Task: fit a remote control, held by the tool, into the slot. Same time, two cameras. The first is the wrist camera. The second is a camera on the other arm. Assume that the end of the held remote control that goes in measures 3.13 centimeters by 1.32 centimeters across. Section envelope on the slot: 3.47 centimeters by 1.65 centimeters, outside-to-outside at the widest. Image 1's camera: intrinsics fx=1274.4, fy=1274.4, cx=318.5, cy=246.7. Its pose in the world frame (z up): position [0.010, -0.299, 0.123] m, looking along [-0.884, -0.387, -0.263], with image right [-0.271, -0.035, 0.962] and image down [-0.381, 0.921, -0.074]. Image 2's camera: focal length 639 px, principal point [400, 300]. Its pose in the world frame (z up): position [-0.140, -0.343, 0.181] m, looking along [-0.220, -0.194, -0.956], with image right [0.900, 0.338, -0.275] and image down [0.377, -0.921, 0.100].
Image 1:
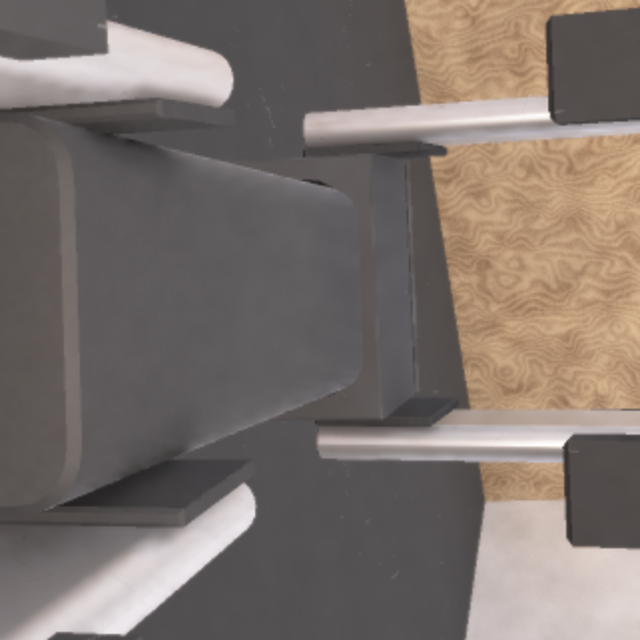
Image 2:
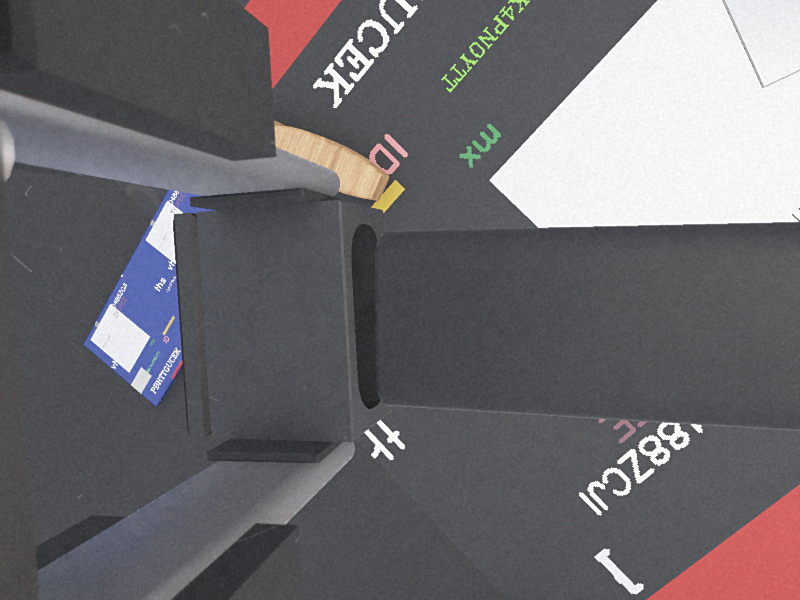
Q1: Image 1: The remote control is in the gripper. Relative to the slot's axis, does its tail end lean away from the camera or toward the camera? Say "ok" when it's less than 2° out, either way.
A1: ok

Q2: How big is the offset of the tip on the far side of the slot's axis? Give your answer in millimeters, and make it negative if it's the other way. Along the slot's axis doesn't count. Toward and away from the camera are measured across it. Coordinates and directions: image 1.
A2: -3.9

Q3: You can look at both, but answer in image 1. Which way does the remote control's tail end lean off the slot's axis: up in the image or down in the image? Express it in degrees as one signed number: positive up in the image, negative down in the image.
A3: 2

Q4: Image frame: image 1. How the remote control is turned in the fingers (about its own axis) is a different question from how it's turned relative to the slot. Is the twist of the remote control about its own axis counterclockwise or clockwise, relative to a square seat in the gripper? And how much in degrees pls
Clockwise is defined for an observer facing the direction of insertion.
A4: 0°
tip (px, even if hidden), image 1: [320, 289]
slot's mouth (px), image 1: [303, 289]
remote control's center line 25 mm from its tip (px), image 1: [274, 293]
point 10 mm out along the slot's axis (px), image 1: [286, 293]
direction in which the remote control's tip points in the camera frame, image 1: [0.25, 0.01, 0.97]
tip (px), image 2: [385, 317]
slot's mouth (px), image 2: [370, 316]
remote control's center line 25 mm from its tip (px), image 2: [525, 320]
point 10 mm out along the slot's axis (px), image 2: [421, 314]
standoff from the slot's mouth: 4.4 mm
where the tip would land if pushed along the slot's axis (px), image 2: [362, 318]
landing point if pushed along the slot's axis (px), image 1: [327, 287]
